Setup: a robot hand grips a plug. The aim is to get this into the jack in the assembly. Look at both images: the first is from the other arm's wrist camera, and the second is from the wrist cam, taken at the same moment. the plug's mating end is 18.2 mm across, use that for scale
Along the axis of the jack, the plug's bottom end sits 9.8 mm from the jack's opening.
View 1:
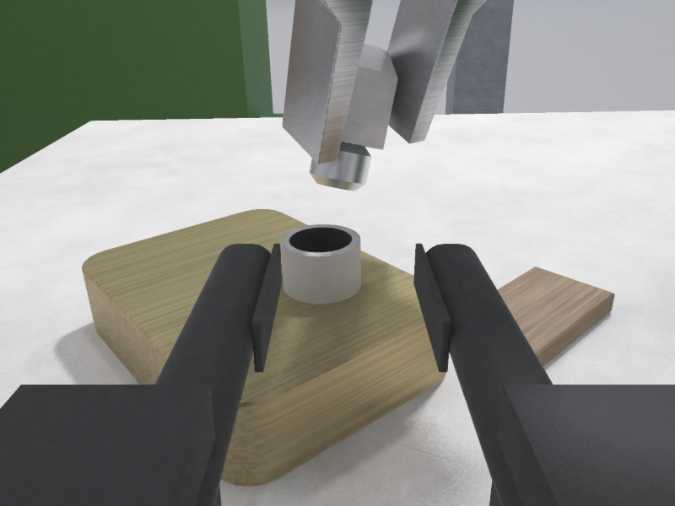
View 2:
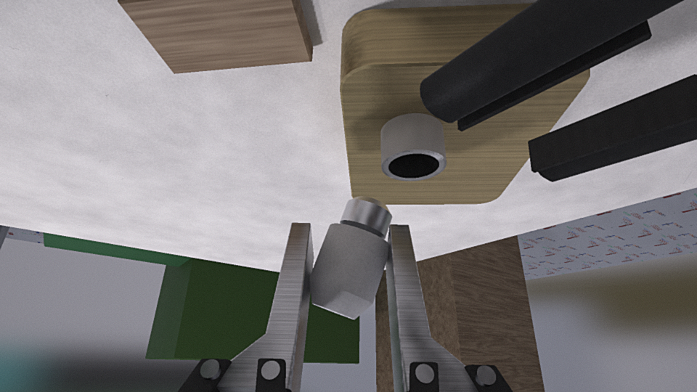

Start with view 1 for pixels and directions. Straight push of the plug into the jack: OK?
Not yet. Swing the plug's tail end 13° left and 15° closer to the camera, pivoting on its leading end. Move the plug 5.1 mm left and 18.4 mm closer to the camera. Then slide it straight in.
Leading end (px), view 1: [336, 186]
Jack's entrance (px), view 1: [320, 239]
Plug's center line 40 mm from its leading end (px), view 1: [361, 56]
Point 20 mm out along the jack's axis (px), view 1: [318, 173]
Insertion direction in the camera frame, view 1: [0.02, 0.91, 0.42]
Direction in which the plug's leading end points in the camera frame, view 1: [-0.19, 0.97, 0.17]
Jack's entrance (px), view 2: [413, 166]
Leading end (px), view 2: [371, 203]
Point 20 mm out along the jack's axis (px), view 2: [416, 217]
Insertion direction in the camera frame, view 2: [0.02, -0.91, 0.41]
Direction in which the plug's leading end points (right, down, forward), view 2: [0.34, -0.89, 0.30]
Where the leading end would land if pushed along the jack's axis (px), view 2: [371, 181]
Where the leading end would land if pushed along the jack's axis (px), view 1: [336, 215]
